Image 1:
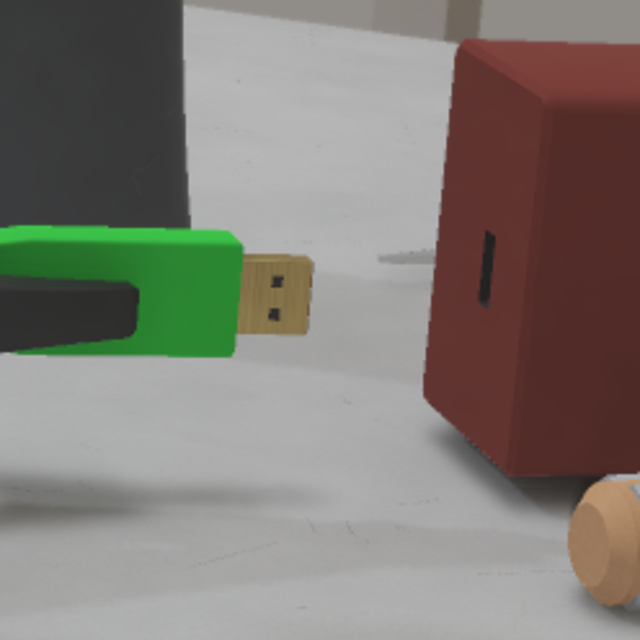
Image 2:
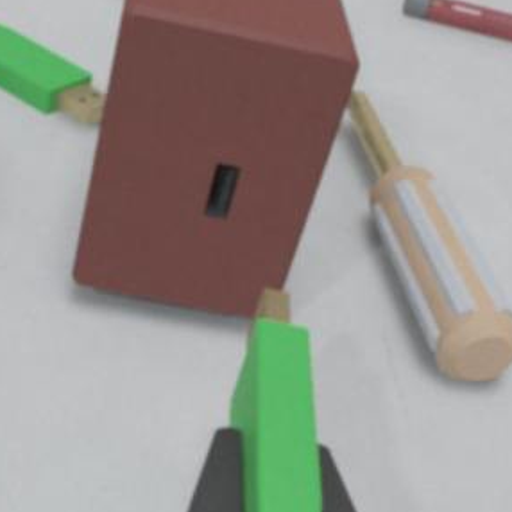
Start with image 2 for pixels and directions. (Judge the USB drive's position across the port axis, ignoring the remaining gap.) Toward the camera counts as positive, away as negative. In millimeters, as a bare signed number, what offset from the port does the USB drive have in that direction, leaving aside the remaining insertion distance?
-4.3
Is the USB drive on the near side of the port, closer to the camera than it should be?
No
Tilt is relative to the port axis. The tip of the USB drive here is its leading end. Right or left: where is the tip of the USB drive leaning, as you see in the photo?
right
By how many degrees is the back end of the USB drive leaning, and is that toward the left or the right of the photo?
1.9°, toward the left.
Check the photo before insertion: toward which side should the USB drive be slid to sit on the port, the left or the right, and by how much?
The left, 7.3 mm
